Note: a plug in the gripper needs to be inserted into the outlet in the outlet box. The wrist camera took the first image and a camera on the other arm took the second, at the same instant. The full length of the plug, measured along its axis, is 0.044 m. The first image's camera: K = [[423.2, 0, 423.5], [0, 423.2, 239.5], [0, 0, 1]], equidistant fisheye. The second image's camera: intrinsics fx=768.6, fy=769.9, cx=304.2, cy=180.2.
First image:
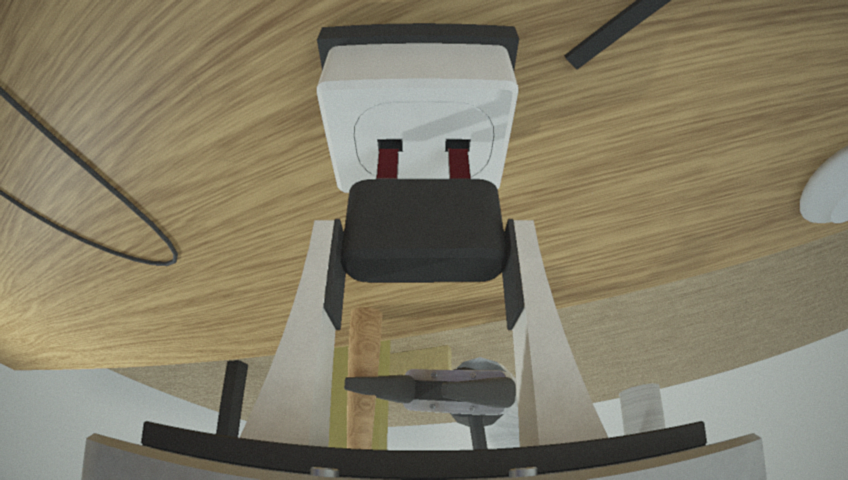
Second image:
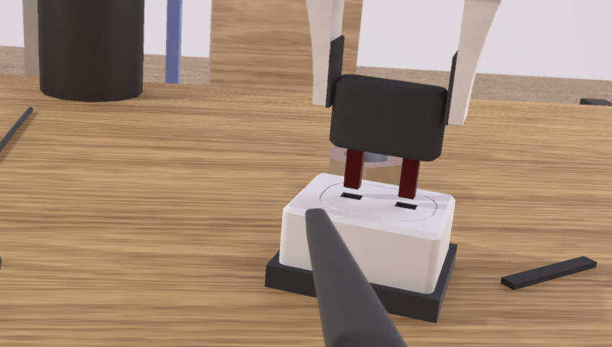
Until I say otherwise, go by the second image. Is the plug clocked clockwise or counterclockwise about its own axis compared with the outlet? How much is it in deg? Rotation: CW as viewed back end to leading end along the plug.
0°
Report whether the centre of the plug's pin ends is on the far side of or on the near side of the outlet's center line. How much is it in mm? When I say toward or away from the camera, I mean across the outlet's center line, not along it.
Far side, 0.2 mm
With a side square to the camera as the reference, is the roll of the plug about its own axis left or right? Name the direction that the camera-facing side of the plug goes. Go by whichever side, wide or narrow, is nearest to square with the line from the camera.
Left
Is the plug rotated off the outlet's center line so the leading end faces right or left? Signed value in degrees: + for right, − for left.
0
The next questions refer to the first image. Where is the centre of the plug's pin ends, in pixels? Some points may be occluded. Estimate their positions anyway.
[423, 152]
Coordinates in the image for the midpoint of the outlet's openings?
[424, 145]
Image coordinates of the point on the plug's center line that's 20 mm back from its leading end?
[423, 200]
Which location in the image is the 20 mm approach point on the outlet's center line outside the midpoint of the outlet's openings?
[424, 191]
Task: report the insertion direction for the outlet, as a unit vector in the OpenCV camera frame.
[0.00, -0.82, 0.57]
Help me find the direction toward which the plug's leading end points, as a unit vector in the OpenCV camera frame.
[-0.01, -0.83, 0.56]
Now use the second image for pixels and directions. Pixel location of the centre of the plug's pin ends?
[379, 192]
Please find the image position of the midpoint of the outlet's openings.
[378, 200]
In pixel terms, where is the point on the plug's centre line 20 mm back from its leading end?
[385, 143]
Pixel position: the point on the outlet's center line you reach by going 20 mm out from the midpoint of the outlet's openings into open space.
[384, 152]
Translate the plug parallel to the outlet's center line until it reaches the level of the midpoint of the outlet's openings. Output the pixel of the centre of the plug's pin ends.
[378, 200]
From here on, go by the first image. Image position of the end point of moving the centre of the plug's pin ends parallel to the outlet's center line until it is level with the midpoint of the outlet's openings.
[423, 144]
